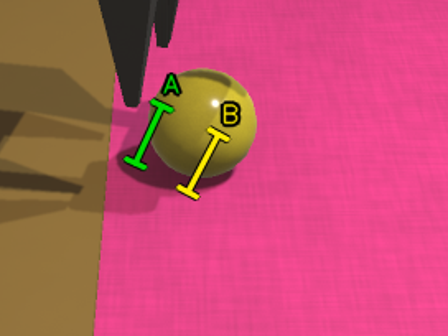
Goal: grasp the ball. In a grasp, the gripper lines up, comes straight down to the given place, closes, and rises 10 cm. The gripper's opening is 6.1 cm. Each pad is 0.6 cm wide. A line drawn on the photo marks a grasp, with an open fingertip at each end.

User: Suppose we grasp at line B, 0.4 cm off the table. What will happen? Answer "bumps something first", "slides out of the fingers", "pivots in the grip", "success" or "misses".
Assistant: success
